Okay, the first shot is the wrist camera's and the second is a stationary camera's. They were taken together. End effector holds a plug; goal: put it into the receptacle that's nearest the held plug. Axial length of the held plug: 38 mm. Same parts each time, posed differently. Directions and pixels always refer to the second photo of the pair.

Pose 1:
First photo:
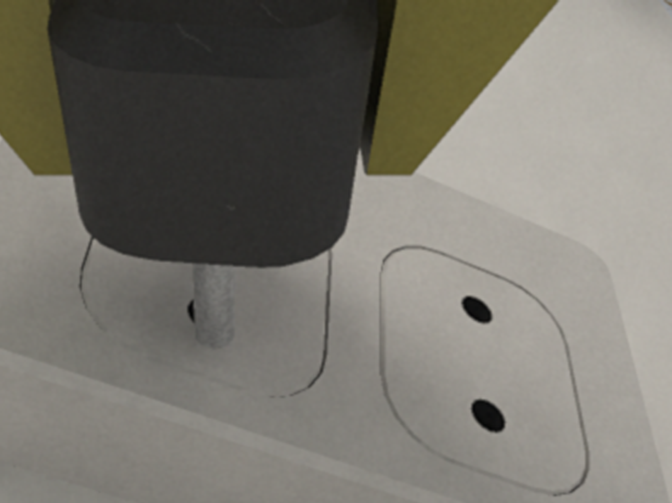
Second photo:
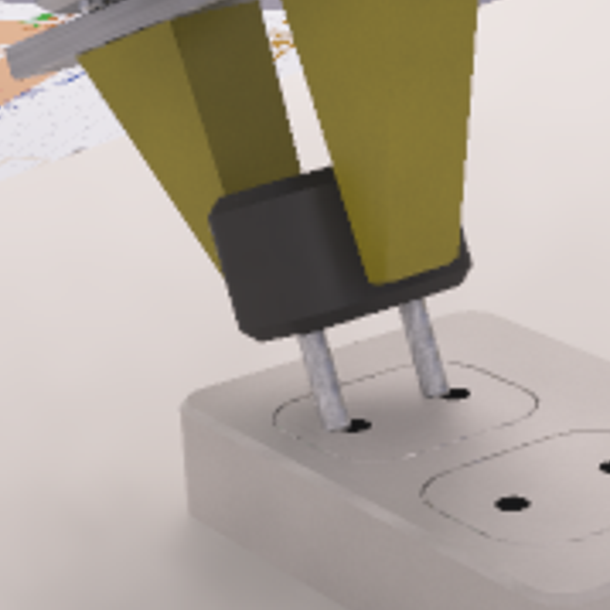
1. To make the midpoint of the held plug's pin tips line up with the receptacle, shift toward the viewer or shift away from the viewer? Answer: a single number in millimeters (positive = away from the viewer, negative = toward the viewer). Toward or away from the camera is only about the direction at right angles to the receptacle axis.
2.9
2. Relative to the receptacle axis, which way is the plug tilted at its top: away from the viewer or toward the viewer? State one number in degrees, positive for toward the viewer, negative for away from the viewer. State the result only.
-16.9
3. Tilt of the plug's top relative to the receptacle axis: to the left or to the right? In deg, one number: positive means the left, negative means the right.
12.9
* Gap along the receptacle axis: 0.8 mm

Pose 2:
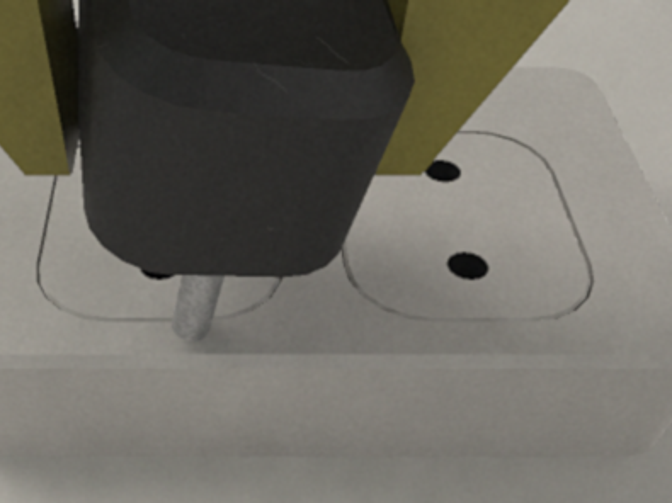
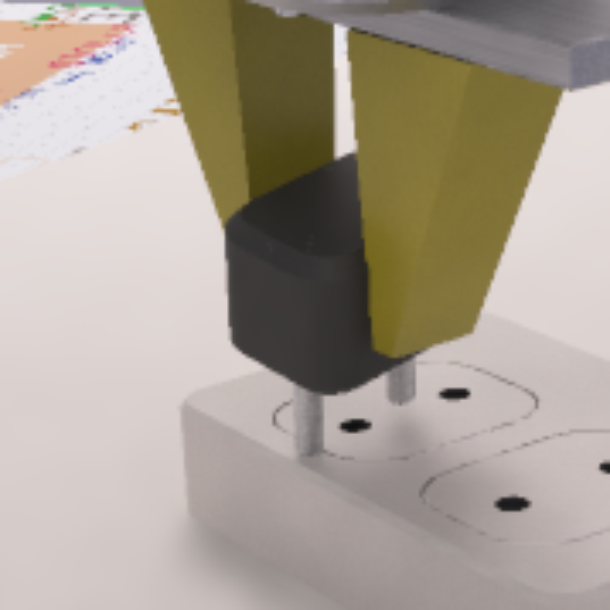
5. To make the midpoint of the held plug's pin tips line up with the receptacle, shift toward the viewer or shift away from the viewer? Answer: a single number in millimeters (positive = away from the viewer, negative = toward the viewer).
8.6
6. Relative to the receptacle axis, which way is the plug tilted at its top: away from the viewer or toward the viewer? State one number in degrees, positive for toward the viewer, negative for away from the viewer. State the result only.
11.9
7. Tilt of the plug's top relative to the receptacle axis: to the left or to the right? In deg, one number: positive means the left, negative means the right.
-1.7
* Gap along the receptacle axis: 1.6 mm

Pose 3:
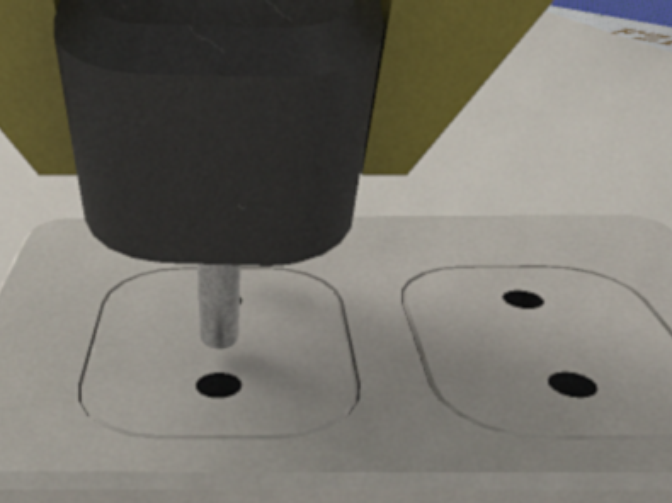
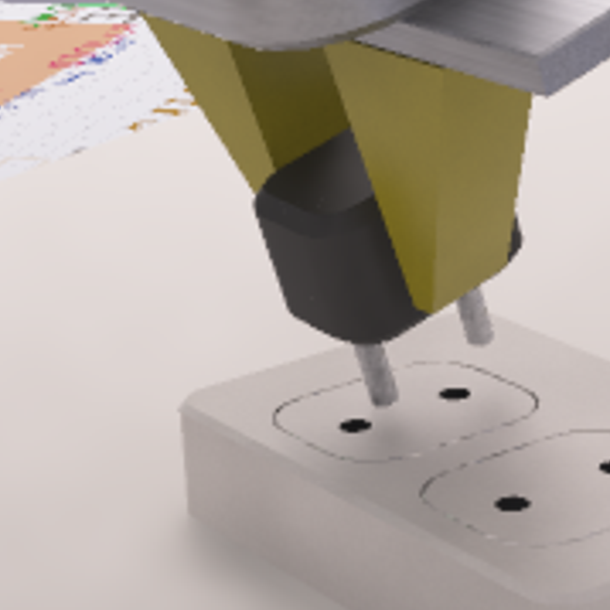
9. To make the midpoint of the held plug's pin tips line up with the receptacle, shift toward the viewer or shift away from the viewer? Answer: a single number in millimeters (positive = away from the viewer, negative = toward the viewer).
-3.1
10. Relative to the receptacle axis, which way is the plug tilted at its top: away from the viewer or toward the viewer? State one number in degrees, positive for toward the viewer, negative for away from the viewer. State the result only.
10.7
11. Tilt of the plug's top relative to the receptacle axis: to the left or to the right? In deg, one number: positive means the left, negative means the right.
12.5
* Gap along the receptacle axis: 5.0 mm

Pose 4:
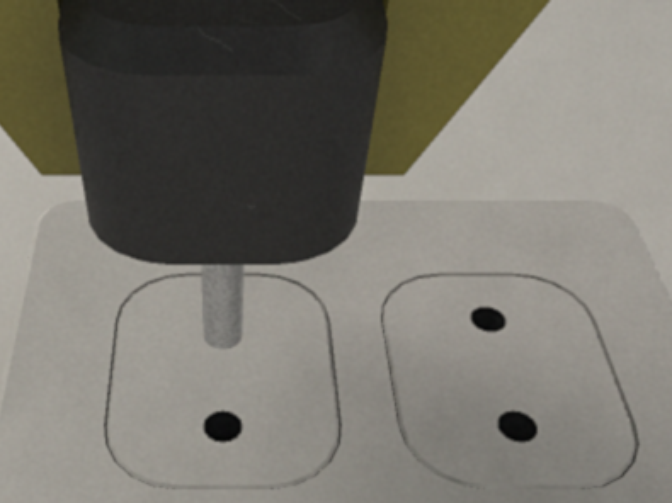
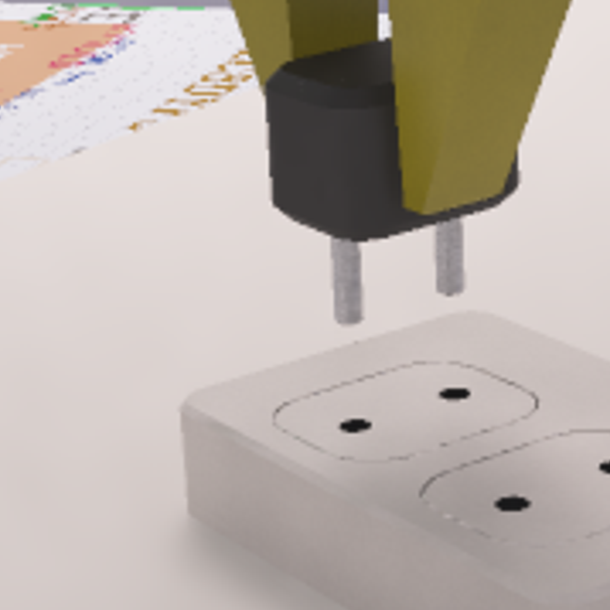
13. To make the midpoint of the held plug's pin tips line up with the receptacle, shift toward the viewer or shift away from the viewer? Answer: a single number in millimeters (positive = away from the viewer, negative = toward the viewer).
0.0
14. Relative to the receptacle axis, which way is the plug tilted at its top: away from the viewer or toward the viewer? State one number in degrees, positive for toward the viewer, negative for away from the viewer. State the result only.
0.0
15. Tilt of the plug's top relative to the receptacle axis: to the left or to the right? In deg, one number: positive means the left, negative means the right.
0.0
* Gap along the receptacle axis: 16.8 mm

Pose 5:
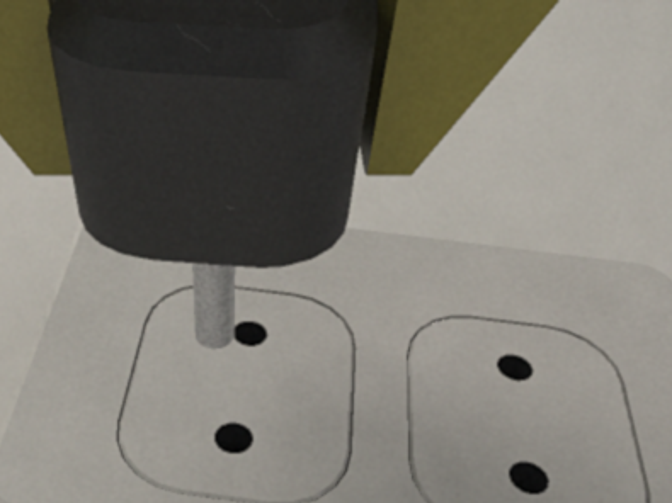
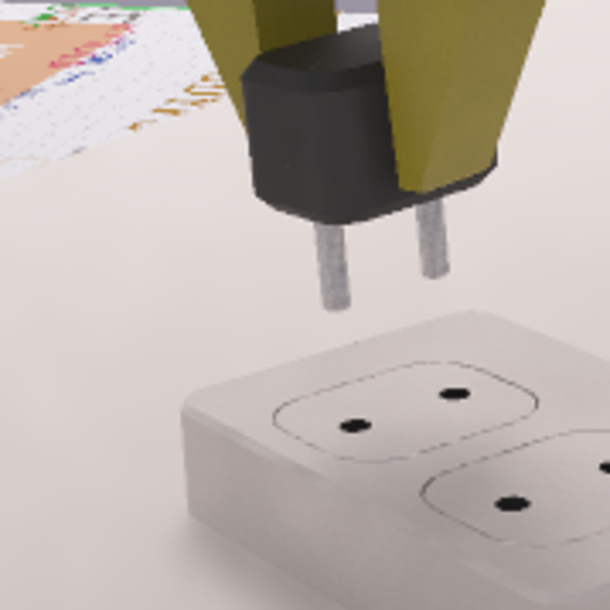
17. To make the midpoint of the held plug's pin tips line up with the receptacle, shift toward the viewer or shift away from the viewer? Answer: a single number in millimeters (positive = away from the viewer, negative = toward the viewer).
-2.9
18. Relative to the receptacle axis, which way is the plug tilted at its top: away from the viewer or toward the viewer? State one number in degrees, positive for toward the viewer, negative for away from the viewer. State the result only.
-1.3
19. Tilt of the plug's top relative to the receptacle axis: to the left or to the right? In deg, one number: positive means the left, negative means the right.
2.7
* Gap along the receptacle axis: 18.3 mm
